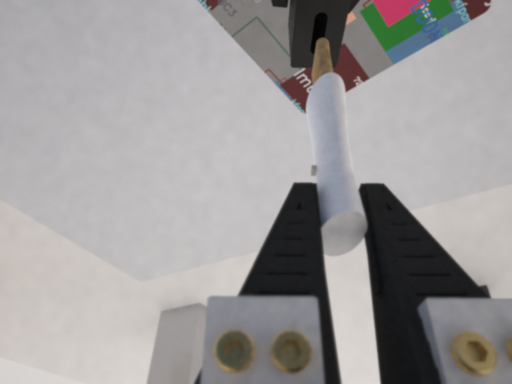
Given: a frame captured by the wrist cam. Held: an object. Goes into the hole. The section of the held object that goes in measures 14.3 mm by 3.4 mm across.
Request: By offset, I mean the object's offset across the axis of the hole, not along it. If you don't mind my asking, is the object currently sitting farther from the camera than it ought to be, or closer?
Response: closer
